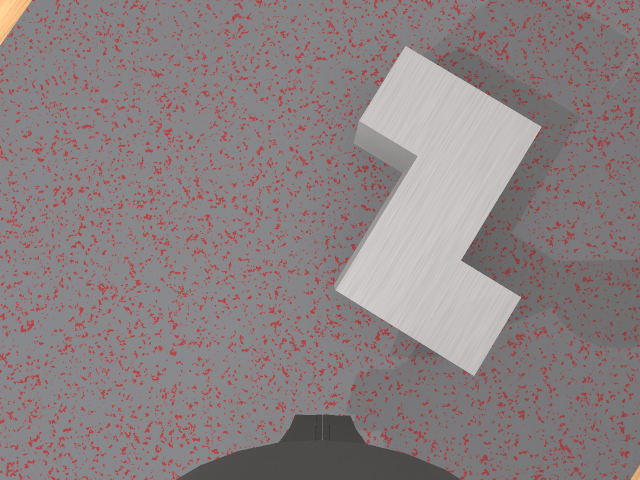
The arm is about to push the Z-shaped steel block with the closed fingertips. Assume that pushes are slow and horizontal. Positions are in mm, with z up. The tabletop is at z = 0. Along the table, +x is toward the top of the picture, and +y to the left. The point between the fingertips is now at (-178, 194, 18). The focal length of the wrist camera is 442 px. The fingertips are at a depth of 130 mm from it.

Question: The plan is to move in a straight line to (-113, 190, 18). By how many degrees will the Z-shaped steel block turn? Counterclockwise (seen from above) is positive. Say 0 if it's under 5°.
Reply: -29
